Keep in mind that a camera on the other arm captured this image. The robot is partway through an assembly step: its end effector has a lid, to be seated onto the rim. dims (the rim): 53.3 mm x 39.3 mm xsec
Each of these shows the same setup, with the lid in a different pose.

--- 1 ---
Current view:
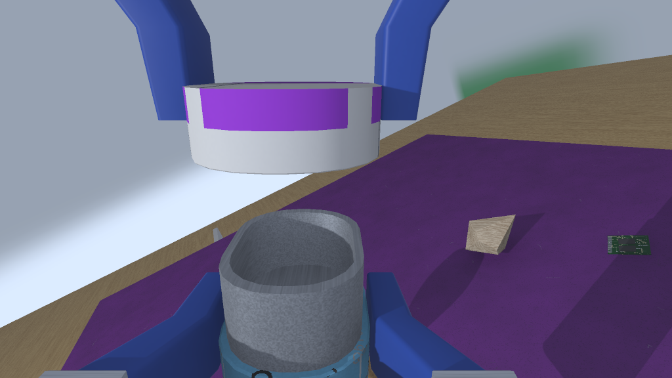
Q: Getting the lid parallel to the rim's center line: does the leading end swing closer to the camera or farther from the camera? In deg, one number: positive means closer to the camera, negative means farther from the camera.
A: 0

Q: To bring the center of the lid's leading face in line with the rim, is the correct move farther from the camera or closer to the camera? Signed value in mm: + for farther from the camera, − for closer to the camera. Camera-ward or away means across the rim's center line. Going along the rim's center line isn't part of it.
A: 0

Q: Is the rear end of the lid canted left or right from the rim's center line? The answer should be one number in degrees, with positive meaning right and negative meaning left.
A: 0

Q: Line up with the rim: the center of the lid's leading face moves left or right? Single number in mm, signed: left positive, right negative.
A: 0

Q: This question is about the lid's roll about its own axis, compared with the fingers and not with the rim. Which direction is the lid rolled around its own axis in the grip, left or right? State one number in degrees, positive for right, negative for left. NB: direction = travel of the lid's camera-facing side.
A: 0

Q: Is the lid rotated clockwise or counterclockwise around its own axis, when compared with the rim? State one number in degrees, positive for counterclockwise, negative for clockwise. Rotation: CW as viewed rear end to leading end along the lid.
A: 0

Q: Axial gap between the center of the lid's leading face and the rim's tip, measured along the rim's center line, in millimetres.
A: 29 mm

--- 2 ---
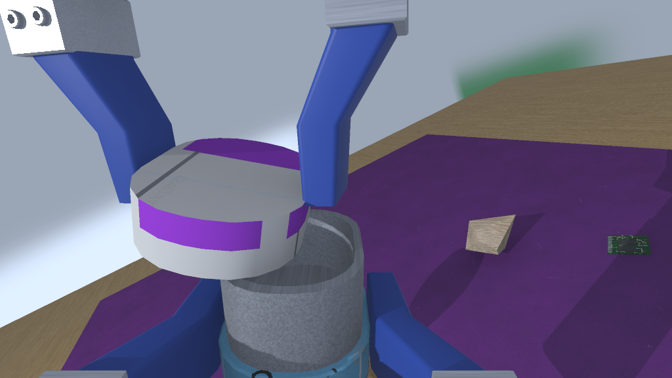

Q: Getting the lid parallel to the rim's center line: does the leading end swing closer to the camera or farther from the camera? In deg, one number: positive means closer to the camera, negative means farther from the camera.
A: 8

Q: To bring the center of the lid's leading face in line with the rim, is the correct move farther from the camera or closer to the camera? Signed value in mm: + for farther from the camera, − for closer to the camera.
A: -10

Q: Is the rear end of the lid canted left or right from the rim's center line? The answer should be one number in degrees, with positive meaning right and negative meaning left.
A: 8

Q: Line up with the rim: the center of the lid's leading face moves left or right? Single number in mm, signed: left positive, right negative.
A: -18

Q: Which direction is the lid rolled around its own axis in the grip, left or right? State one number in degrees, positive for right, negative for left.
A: 8

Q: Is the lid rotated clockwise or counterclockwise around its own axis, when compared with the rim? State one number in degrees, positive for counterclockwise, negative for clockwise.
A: -3

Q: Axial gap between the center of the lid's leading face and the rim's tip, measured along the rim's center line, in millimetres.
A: 5 mm

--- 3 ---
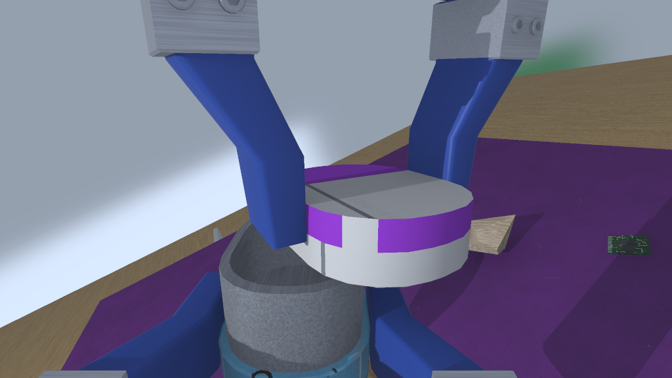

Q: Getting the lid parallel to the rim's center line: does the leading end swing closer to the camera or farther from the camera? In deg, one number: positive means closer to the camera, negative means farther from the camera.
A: -3

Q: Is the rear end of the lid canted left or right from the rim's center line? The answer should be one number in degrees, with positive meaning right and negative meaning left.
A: 0

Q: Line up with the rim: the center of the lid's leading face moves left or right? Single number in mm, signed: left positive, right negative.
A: 21

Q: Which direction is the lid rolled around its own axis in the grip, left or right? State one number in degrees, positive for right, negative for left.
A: 0

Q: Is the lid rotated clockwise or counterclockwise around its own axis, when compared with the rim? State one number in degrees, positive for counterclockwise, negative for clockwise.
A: 29

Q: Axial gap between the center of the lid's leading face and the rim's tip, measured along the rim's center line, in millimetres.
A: 2 mm

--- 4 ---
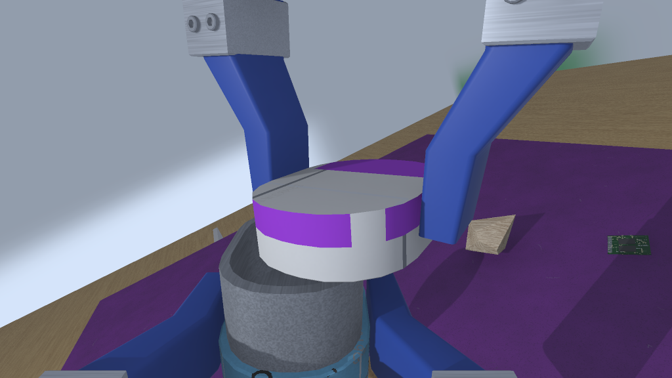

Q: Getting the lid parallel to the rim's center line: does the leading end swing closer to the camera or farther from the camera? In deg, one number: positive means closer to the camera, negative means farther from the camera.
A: -3

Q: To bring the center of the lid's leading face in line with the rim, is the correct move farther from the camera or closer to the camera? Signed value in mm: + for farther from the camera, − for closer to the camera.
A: 0

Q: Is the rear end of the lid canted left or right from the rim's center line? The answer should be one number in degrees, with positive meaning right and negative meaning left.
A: -3

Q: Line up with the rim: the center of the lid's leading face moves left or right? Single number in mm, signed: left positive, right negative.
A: 18

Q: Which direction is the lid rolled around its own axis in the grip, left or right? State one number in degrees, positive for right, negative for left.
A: 0

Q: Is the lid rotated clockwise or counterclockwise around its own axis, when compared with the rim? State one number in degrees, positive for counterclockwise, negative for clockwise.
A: -32

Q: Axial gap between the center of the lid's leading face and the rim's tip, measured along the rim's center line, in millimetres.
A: 3 mm

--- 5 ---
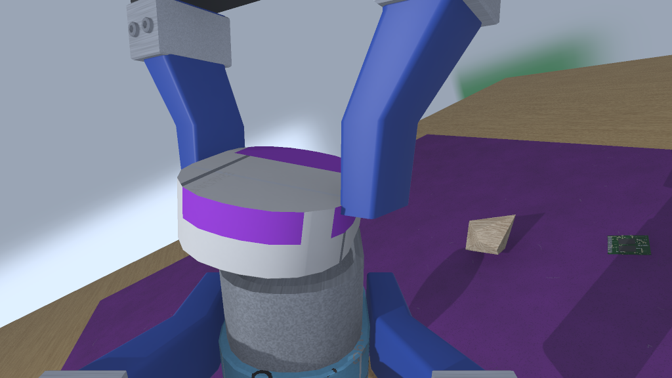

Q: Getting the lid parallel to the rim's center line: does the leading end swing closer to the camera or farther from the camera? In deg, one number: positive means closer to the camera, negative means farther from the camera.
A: 2

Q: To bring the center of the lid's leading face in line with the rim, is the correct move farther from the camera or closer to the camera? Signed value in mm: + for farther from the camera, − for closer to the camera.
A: -1

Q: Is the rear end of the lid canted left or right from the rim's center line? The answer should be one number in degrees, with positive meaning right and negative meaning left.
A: 7

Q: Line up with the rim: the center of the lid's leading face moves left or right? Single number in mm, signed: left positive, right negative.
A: -5

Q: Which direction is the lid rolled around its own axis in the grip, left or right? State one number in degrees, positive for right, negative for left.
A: 22

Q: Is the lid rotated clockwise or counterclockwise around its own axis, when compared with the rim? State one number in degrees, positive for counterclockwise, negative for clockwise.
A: -13

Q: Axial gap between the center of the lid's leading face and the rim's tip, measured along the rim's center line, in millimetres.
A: 6 mm

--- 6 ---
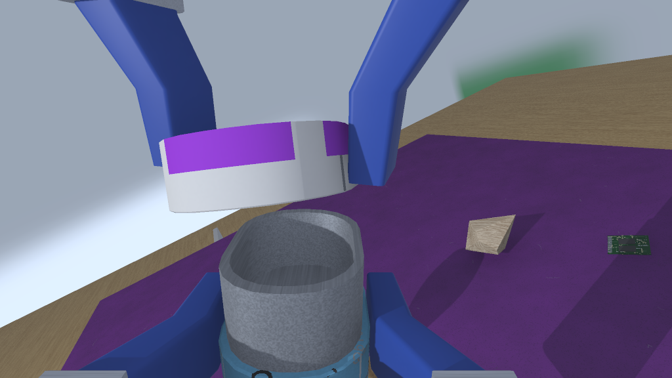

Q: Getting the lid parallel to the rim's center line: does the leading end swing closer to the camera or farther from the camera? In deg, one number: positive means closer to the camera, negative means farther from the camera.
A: -14

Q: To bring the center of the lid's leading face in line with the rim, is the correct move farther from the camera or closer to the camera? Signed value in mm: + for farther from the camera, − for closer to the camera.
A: 1

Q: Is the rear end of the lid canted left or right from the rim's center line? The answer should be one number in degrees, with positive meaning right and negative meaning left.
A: -4

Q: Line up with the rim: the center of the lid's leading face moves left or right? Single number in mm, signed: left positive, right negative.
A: -5

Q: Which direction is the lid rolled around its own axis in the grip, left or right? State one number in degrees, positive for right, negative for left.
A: 7

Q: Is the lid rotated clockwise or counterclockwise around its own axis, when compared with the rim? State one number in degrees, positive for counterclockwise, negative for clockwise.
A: -9

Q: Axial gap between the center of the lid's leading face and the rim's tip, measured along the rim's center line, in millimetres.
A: 16 mm

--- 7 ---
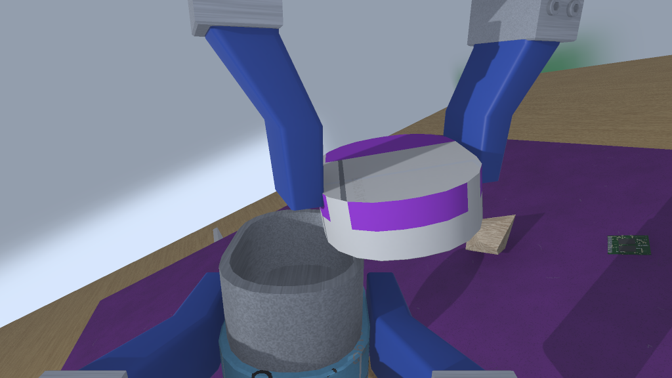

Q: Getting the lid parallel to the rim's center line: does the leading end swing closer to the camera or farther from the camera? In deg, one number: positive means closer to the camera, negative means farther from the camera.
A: 4

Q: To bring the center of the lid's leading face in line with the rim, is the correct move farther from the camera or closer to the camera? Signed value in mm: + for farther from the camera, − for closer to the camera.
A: -11

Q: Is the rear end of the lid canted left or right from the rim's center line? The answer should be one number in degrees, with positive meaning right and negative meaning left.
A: -9

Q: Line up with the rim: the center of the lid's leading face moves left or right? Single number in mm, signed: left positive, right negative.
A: 30

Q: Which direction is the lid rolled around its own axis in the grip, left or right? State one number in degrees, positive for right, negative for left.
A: -22

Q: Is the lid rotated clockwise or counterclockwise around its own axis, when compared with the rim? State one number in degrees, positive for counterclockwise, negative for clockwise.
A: 1

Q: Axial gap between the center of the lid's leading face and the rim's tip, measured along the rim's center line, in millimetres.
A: 7 mm

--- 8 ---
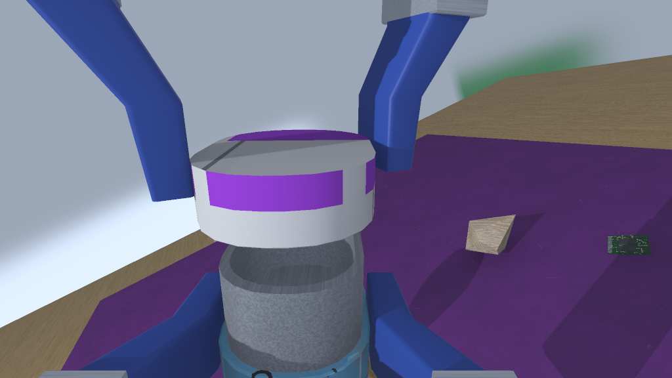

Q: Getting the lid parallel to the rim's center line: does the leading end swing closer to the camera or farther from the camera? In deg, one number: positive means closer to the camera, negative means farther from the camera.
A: 0

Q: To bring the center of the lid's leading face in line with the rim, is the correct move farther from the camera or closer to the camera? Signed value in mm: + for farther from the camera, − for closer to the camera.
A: -1

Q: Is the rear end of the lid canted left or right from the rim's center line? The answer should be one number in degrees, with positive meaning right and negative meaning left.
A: 0

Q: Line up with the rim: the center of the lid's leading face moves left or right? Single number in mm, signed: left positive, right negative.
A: -1

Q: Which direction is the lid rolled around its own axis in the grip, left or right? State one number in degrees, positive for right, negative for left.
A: -24

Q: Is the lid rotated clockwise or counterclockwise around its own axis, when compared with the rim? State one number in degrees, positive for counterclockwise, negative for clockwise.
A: 0

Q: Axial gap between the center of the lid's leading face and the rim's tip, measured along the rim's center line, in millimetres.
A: 13 mm
